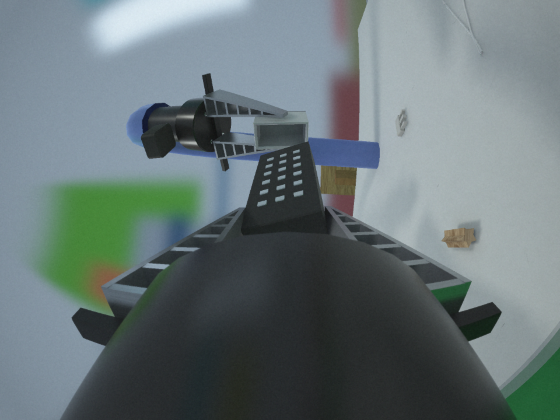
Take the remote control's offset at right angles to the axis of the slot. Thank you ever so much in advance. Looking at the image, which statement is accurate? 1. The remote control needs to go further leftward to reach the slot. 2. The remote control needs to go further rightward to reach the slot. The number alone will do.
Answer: 1

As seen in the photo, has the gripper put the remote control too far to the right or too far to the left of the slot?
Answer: It has put it too far to the right.

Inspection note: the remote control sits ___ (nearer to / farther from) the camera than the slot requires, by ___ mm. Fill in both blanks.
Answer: Farther from, 6.5 mm

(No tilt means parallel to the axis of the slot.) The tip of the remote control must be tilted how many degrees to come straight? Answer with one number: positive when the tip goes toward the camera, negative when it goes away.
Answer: +6.1°

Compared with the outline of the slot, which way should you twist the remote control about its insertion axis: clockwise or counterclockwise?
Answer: Twist it clockwise.

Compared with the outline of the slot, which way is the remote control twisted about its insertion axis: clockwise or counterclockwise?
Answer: It's twisted counterclockwise.

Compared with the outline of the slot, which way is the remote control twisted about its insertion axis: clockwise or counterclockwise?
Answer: It's twisted counterclockwise.

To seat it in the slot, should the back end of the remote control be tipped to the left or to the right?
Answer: right

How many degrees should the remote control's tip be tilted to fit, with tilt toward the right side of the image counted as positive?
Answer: -1.9°

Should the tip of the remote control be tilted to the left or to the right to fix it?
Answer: The tip should be tilted to the left.

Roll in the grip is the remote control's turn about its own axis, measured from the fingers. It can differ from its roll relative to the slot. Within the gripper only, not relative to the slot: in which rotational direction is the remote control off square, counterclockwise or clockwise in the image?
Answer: Counterclockwise
